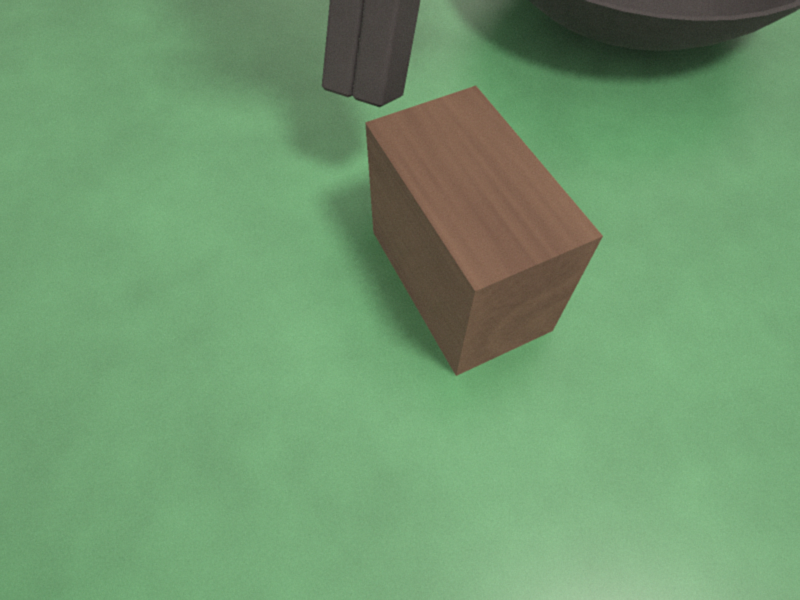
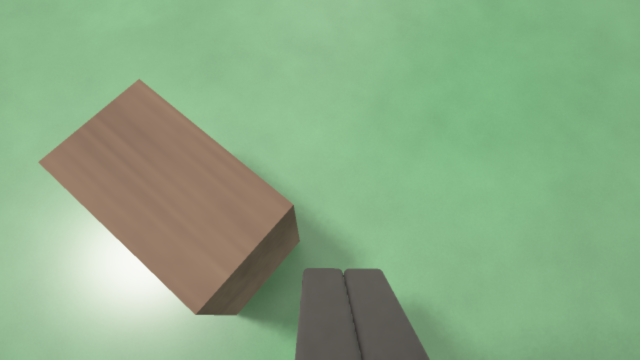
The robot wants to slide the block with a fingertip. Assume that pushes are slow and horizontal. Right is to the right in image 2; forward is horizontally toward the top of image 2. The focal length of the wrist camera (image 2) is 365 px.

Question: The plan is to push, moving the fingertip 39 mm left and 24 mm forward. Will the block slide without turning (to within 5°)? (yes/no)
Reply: yes
